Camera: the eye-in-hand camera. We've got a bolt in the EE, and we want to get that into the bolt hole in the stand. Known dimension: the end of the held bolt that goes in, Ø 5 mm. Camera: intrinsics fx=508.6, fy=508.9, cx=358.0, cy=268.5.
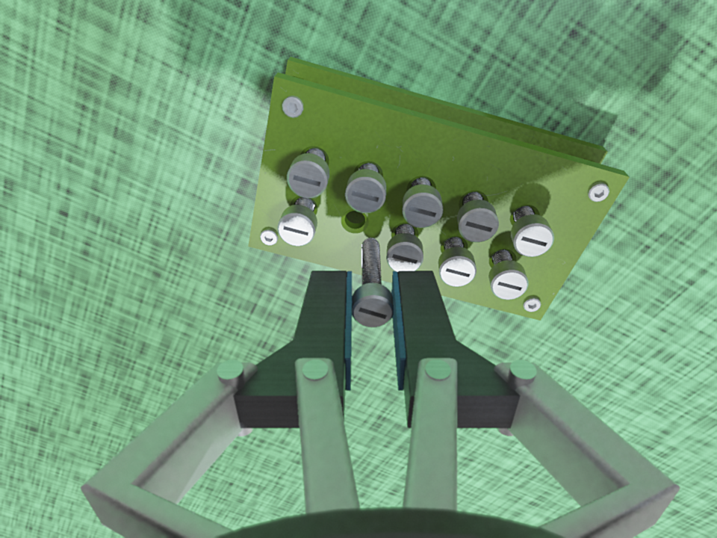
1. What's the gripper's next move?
Swing the bolt's rear end 4° left, pivoting on its tip. Shift the bolt 5.1 mm left and 4.2 mm to the near side. Then push it straight in.

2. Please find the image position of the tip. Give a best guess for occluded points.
(370, 245)

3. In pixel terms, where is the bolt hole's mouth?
(354, 221)

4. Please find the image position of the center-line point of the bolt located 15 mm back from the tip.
(371, 278)

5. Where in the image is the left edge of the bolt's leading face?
(361, 244)

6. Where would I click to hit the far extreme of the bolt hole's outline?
(353, 230)

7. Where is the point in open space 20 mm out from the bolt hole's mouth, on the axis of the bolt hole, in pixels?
(348, 262)

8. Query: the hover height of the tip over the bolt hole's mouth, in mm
4.2

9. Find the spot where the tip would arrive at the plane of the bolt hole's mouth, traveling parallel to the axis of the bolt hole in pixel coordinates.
(371, 237)

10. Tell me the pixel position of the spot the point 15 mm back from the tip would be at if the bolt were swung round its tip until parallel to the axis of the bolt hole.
(367, 277)

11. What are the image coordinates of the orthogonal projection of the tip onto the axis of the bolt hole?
(353, 229)
